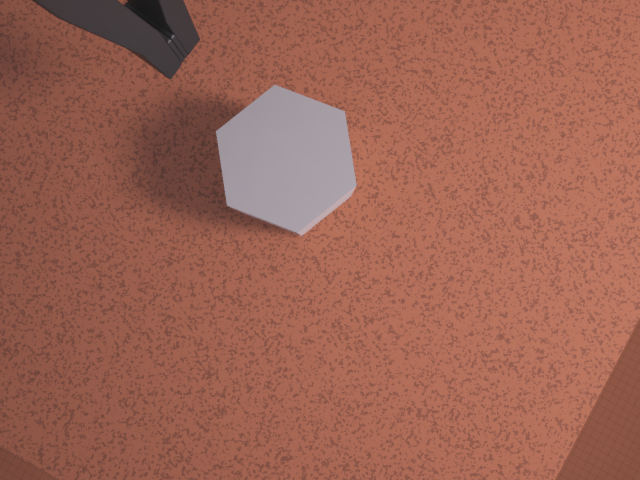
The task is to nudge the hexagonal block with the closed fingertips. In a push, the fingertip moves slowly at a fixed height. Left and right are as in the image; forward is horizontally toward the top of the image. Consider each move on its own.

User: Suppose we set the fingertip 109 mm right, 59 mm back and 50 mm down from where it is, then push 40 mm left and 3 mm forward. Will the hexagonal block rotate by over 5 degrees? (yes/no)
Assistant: yes

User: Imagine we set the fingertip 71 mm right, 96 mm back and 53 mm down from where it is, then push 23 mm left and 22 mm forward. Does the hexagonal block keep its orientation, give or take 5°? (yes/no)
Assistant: no

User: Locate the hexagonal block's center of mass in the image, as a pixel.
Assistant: [289, 167]

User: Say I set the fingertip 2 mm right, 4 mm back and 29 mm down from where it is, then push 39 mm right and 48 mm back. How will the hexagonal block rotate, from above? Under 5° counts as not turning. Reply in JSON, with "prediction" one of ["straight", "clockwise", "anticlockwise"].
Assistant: {"prediction": "anticlockwise"}

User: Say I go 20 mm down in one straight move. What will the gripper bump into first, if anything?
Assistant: Nothing

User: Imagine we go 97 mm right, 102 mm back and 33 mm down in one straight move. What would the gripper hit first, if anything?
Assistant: The hexagonal block

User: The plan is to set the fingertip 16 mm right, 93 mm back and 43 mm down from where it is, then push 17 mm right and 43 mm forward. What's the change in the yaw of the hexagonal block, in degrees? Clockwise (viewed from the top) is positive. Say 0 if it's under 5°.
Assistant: 22

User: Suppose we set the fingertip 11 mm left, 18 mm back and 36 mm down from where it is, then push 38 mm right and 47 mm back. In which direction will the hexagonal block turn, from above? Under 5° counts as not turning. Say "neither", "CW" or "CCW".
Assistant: CCW

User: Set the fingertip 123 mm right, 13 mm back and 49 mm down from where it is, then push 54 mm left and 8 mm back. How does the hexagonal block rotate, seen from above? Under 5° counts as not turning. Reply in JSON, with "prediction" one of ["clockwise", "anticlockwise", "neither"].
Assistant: {"prediction": "anticlockwise"}

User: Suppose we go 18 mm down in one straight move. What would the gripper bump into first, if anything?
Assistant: Nothing

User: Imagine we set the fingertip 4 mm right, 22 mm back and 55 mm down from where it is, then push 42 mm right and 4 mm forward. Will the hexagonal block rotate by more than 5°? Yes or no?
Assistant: Yes

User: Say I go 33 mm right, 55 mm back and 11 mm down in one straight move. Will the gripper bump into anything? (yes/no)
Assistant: no
